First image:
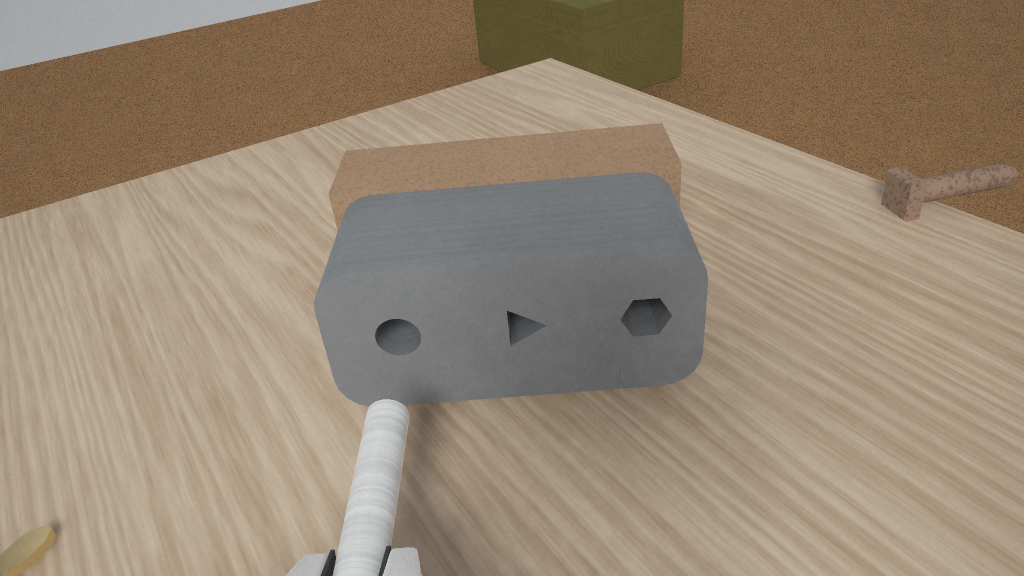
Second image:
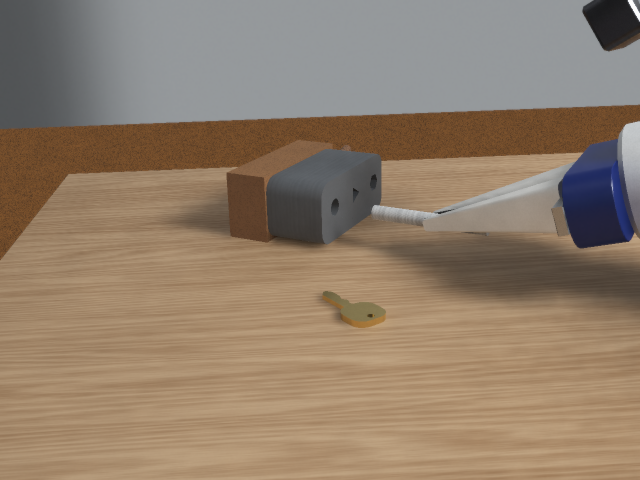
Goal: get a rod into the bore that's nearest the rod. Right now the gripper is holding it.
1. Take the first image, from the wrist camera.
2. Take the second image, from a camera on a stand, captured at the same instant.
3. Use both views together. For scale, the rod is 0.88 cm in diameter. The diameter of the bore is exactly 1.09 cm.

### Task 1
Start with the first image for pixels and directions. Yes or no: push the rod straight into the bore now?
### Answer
Yes. It's lined up and straight, so guide it straight in.
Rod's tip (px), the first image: (388, 415)
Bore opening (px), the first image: (398, 337)
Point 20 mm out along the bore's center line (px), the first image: (388, 394)
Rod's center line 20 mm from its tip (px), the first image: (375, 490)
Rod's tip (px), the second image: (374, 212)
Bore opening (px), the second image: (334, 207)
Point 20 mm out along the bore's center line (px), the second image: (364, 211)
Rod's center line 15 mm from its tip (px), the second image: (396, 215)
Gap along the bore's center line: 26.5 mm
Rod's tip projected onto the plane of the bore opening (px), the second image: (335, 206)
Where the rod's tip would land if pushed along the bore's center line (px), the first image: (401, 337)
